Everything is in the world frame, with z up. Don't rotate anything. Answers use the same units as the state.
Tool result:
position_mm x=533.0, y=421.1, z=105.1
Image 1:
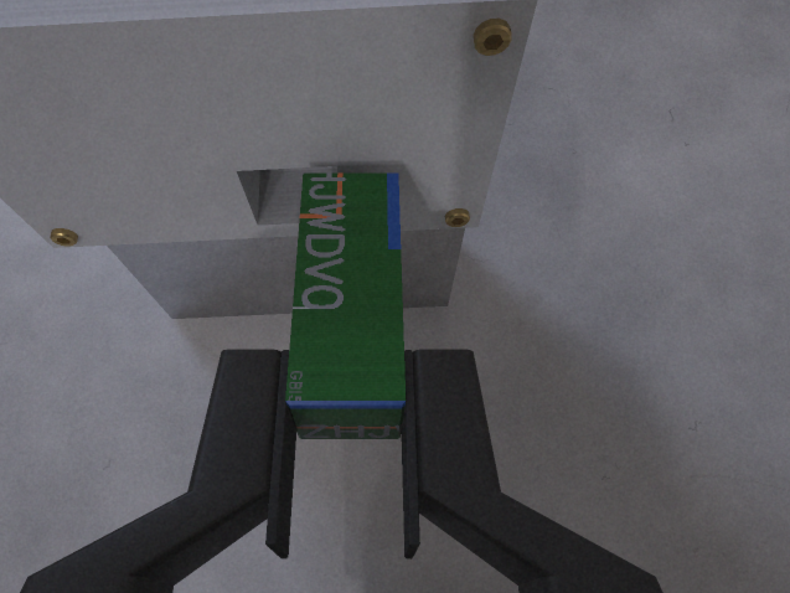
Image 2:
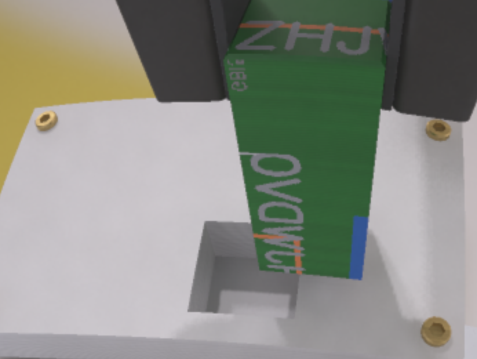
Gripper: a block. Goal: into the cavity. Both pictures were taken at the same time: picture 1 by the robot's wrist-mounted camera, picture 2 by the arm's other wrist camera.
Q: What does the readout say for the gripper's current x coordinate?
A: 533.0 mm
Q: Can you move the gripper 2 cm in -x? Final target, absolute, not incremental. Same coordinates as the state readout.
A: x=513.0, y=421.1, z=105.1
